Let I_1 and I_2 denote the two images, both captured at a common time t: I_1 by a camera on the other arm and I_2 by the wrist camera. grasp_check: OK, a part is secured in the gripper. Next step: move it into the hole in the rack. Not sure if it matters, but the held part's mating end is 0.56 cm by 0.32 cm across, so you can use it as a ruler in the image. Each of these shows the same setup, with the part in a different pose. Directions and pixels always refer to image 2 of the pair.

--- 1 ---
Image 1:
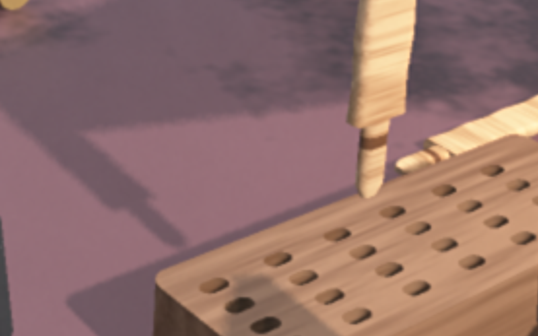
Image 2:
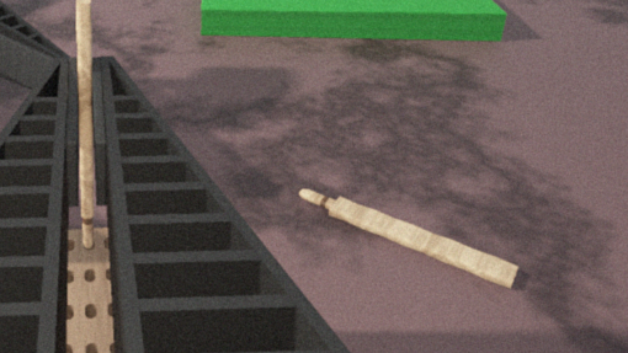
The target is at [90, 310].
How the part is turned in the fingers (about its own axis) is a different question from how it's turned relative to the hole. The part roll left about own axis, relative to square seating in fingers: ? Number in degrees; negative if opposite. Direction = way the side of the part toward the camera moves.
0
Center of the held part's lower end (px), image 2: [88, 244]
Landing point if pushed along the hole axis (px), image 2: [91, 290]

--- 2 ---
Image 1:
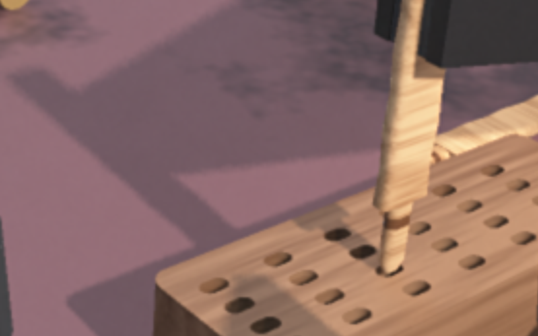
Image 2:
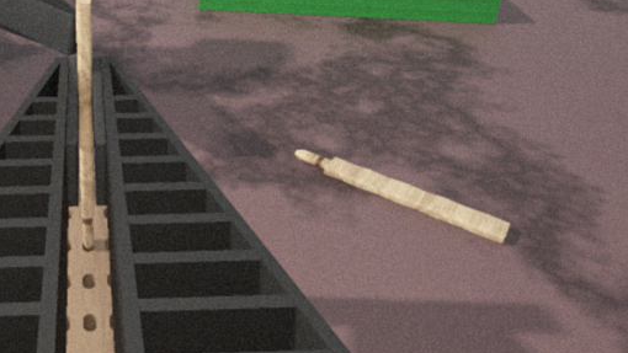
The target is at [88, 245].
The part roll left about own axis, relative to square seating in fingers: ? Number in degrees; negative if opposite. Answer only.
0
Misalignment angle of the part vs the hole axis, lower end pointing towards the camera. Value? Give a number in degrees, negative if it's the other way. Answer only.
0
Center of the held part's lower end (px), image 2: [88, 244]
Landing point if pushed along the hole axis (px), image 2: [88, 245]

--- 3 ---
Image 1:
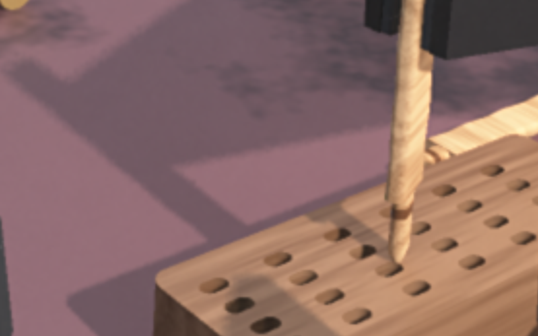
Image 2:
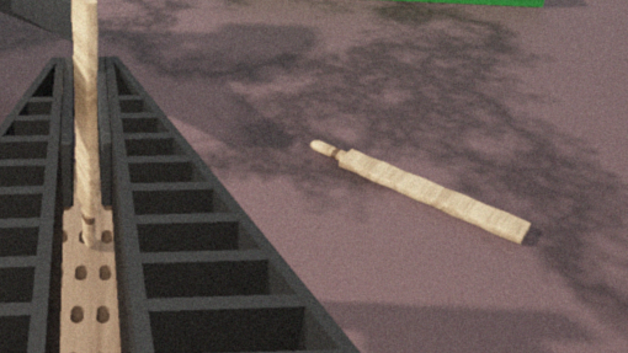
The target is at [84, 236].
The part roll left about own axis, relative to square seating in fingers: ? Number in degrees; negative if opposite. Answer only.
-20
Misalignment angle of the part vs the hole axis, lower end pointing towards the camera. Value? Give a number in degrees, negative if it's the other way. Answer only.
2
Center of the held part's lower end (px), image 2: [89, 244]
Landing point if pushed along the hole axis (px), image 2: [89, 245]
